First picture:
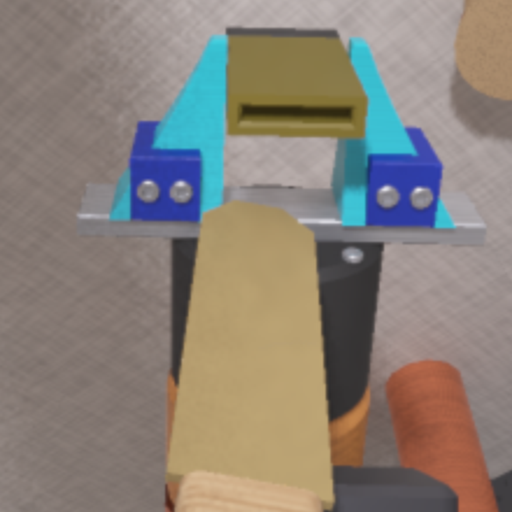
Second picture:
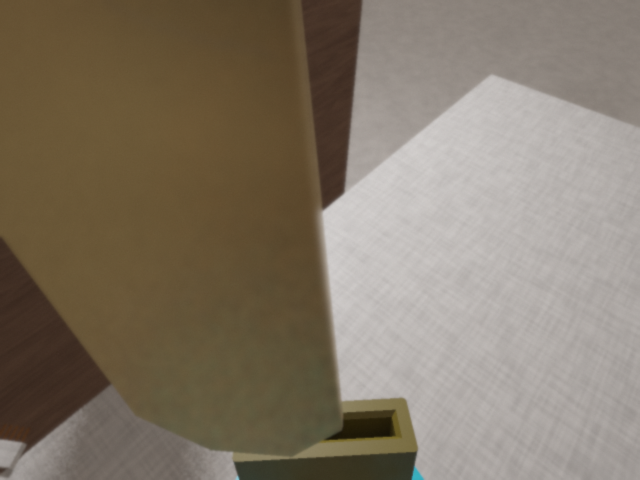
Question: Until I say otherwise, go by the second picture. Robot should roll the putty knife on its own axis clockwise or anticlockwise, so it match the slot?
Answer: anticlockwise
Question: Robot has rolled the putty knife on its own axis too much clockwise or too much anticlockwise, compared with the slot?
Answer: clockwise
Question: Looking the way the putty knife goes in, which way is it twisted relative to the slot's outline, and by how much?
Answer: Clockwise, 9°
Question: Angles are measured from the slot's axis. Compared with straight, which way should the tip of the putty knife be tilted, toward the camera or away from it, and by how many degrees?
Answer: Toward the camera, 3°
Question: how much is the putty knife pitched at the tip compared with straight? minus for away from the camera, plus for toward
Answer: -3°
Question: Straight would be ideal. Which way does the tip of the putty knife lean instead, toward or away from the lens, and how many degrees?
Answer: Away from the lens, 3°
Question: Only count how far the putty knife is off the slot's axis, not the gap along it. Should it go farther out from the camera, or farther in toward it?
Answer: Farther out from the camera, 11 mm.
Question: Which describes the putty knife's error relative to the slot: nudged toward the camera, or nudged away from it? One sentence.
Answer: It's nudged toward the camera.
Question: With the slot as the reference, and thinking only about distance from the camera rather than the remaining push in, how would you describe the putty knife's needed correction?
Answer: Further from the camera
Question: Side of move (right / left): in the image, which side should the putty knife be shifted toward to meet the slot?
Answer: Right
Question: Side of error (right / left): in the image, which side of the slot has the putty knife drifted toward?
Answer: Left
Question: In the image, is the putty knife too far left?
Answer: Yes
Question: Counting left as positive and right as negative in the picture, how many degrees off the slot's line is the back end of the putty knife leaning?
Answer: 4°
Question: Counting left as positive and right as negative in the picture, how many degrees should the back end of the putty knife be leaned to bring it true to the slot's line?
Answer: -4°
